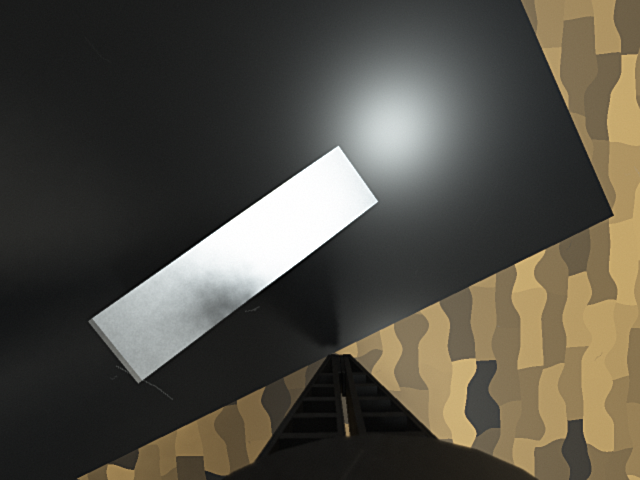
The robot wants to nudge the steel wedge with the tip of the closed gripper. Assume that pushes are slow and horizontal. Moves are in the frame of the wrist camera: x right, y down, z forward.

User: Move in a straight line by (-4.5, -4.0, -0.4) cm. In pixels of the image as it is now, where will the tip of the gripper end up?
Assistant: (234, 274)

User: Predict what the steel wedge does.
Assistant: It slides, and turns counterclockwise by about 15° (seen from above).

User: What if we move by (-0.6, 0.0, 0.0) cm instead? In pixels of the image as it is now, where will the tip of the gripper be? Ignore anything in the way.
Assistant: (325, 365)

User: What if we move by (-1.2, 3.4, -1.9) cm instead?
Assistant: (311, 470)
